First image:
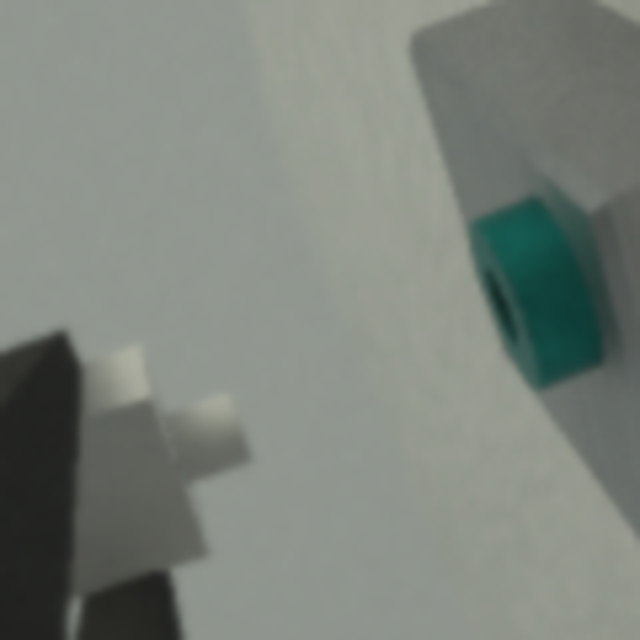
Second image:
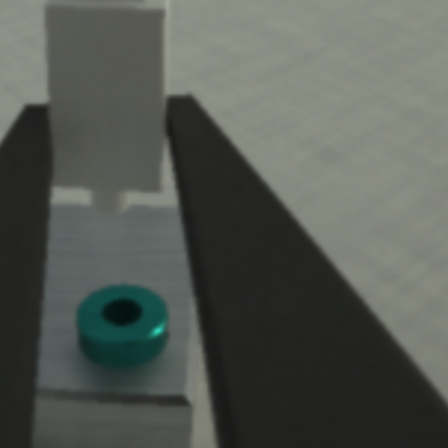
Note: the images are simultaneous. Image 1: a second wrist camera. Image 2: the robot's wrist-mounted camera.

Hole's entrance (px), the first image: x=501, y=307
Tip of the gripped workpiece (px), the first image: x=241, y=427
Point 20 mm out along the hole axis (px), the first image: x=285, y=392
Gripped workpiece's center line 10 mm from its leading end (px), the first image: x=130, y=464
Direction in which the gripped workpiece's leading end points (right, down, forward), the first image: [0.95, -0.32, 0.02]
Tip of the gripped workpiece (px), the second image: x=110, y=203
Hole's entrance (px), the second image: x=121, y=312
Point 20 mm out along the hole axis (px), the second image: x=118, y=221
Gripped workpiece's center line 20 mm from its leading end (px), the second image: x=109, y=91
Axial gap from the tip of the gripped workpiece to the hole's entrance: 24.5 mm
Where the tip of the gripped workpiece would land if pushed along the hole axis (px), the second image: x=115, y=316
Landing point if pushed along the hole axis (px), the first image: x=509, y=322
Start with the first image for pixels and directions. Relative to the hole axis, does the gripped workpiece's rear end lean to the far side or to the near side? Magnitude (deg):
1 degree to the near side
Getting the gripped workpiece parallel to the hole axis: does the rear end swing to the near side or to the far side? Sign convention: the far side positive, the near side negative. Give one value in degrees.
1
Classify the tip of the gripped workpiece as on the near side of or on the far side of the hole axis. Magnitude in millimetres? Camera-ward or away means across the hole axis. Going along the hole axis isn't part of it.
0.7 mm to the near side
